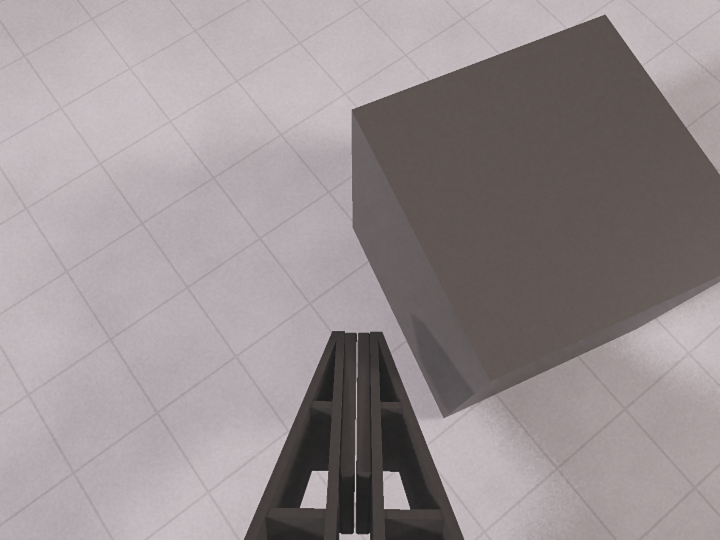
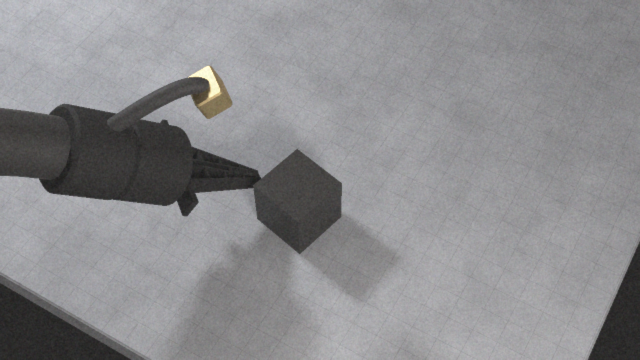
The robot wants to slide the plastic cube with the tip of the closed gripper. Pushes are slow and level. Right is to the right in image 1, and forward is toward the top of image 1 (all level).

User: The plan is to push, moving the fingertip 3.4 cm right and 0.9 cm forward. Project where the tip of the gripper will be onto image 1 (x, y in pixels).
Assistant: (514, 318)

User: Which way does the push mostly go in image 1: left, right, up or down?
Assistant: right

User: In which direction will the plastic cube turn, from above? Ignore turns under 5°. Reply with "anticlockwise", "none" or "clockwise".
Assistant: anticlockwise
